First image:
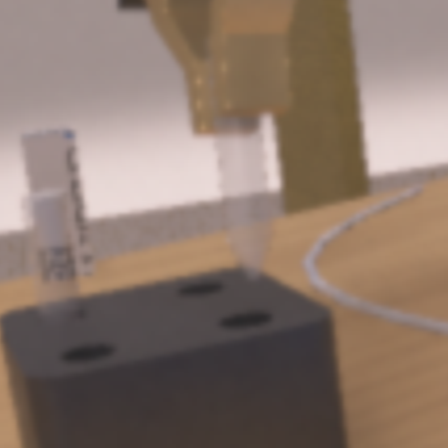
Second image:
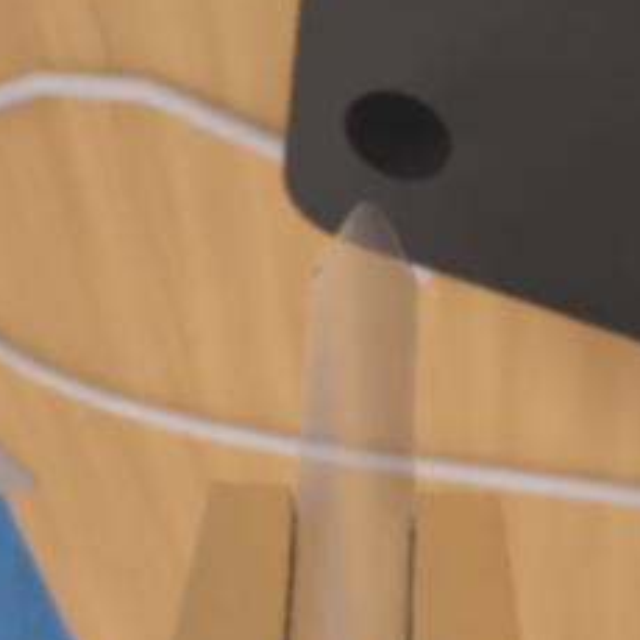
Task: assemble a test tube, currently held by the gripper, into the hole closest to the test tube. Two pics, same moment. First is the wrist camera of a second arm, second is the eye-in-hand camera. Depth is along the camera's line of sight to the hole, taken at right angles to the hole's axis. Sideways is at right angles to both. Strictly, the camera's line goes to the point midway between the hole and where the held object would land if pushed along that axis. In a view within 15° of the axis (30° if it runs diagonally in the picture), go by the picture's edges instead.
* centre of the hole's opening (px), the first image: [245, 320]
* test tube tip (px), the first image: [254, 279]
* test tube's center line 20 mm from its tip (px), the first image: [244, 184]
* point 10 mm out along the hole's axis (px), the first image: [239, 273]
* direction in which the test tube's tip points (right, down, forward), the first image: [0.11, 0.98, -0.19]
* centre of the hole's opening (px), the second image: [397, 136]
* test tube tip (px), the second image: [368, 209]
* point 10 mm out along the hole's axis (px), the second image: [363, 199]
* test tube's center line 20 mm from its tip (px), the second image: [360, 386]
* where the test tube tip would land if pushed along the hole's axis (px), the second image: [394, 158]
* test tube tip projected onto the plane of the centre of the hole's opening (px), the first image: [259, 317]
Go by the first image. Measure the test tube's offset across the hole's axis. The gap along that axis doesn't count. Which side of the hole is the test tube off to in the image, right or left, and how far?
Right, 2.9 mm
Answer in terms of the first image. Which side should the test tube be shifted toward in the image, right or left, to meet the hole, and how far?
Left, 2.9 mm
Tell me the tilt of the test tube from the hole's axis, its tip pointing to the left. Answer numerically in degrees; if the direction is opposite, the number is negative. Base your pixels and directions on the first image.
1
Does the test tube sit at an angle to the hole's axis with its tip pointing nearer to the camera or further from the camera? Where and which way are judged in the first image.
nearer
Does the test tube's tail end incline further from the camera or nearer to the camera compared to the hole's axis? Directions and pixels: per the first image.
further
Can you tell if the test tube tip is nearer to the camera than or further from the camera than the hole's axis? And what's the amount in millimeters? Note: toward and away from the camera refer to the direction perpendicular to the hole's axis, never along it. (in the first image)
1.0 mm further
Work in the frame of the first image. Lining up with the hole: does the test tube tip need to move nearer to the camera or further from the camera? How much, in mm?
1.0 mm nearer
